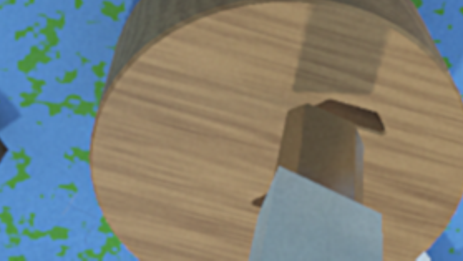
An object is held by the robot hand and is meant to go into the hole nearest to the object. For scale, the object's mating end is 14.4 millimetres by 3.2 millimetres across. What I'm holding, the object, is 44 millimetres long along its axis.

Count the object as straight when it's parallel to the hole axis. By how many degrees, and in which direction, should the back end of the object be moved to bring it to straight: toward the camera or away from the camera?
9°, away from the camera

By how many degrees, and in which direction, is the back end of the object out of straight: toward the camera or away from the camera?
9°, toward the camera

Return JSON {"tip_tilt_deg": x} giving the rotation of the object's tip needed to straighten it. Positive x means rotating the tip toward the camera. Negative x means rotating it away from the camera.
{"tip_tilt_deg": 9}

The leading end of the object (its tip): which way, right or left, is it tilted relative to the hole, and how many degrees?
Right, 11°

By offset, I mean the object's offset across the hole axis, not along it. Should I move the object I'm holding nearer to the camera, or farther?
I should move it farther.

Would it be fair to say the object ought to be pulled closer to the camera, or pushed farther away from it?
pushed

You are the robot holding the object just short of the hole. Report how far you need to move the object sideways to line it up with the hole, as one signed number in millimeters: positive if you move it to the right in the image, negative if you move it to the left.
+4.1 mm

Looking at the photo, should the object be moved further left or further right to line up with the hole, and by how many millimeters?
Further right, 4.1 mm
